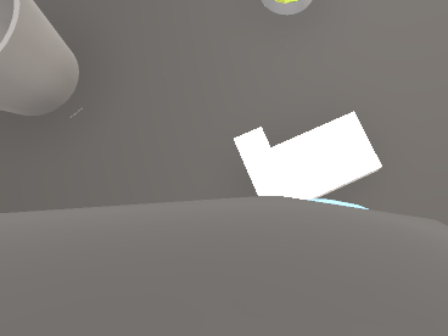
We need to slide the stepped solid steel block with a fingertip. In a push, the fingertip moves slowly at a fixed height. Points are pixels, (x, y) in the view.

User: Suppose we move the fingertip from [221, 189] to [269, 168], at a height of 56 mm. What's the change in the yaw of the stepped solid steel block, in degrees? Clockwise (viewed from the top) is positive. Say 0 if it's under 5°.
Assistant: 0
